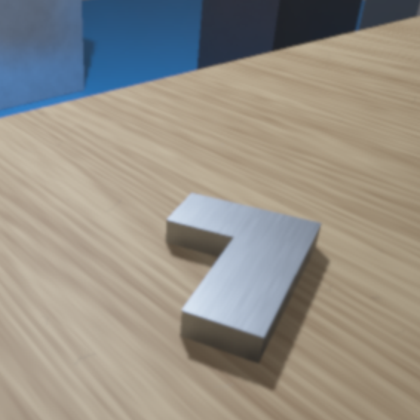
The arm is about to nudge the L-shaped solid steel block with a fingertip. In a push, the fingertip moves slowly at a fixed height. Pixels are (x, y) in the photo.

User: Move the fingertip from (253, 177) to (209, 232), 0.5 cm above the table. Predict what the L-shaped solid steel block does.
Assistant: It slides, and turns counterclockwise by about 15° (seen from above).
